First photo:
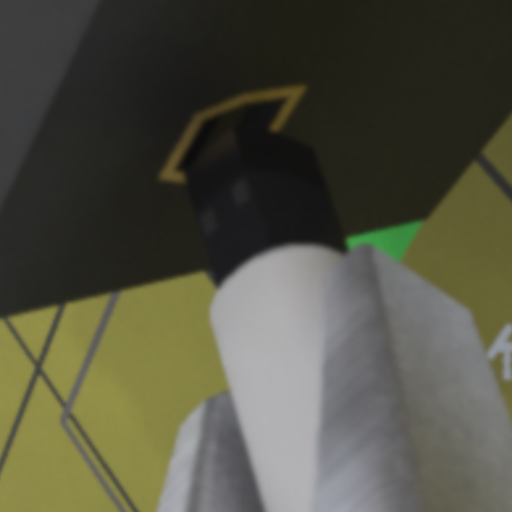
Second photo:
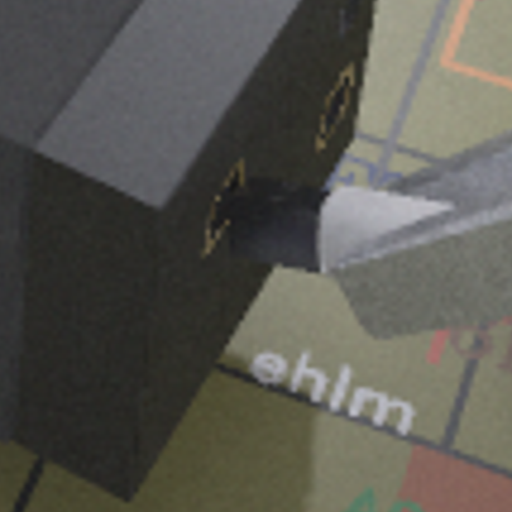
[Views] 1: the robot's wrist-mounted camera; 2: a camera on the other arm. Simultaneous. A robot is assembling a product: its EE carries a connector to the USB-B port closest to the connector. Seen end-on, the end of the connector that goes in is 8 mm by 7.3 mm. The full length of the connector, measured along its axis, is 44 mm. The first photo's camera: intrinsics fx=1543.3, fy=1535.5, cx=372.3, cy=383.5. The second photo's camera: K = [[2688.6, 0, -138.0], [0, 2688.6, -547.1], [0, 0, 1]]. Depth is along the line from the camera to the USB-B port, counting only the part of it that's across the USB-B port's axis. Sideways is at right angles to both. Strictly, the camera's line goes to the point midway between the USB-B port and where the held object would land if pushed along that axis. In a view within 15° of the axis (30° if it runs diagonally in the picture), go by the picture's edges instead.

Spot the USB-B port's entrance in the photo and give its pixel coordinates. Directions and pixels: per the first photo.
(228, 138)
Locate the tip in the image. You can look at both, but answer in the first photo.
(242, 162)
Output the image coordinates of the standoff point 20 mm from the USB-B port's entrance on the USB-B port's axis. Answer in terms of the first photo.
(366, 352)
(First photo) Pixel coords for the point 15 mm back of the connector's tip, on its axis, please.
(295, 324)
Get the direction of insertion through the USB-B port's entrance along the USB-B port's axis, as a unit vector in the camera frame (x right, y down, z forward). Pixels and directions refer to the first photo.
[-0.52, -0.81, 0.28]
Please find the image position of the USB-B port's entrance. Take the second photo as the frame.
(224, 204)
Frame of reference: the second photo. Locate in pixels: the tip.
(241, 212)
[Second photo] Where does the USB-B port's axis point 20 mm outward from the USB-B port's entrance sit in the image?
(380, 276)
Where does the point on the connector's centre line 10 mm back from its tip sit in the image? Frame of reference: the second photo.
(318, 228)
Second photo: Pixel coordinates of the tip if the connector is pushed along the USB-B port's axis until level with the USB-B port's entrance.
(224, 204)
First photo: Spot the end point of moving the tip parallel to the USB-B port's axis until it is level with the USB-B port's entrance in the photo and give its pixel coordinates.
(227, 139)
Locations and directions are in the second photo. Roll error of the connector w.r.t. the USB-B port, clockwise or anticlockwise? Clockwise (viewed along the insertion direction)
clockwise
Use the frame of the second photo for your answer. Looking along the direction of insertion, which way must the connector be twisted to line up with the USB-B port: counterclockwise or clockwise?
counterclockwise
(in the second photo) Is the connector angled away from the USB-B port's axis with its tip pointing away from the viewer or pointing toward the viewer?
away
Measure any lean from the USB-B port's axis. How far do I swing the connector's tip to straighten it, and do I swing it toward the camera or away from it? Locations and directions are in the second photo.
13°, toward the camera
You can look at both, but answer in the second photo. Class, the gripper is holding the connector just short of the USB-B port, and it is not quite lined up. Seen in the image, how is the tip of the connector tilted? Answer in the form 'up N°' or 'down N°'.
down 13°
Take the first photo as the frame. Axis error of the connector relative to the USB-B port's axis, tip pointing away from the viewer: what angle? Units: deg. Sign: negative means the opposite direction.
14
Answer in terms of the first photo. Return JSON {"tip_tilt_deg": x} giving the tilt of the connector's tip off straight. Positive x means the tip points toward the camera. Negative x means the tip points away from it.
{"tip_tilt_deg": -14}
